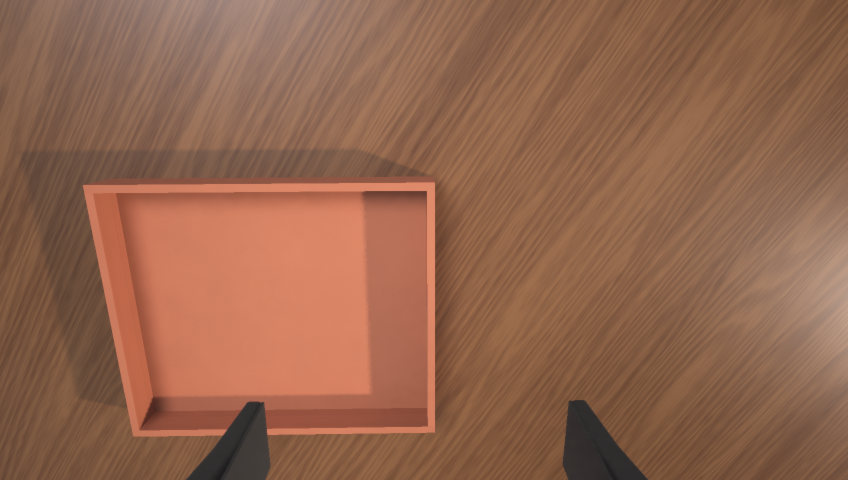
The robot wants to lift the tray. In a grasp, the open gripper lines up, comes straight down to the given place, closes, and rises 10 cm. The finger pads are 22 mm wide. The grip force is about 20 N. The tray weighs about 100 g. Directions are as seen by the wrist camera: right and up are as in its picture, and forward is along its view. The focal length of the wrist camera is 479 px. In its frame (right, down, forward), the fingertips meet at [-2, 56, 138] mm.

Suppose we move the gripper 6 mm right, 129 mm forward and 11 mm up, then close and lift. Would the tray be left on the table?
No.
